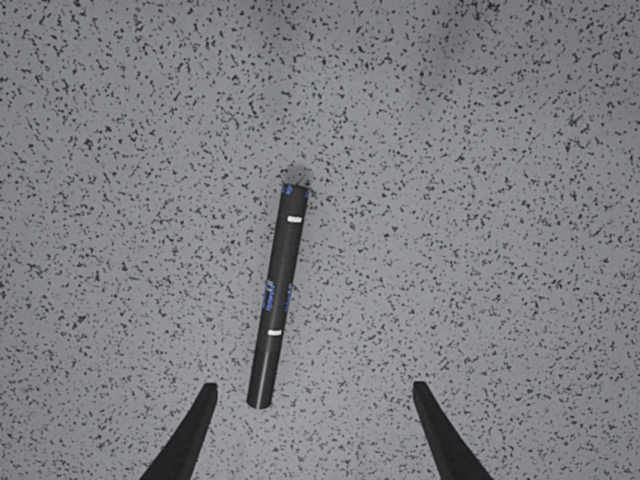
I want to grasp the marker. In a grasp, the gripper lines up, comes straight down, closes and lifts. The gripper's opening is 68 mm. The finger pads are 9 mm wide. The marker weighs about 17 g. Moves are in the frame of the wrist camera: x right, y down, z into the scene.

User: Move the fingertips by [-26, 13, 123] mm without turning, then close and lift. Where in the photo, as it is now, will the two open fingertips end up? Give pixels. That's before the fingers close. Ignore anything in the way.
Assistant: [222, 344] and [330, 344]

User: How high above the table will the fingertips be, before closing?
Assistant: 6 mm

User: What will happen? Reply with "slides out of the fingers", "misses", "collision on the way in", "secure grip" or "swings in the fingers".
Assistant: secure grip

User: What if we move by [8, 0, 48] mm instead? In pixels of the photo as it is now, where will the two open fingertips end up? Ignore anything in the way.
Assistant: [259, 355] and [408, 354]

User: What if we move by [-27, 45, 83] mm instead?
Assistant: [202, 423] and [329, 422]

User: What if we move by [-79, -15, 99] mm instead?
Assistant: [119, 306] and [239, 306]

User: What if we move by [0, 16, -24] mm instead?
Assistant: [198, 472] and [429, 470]
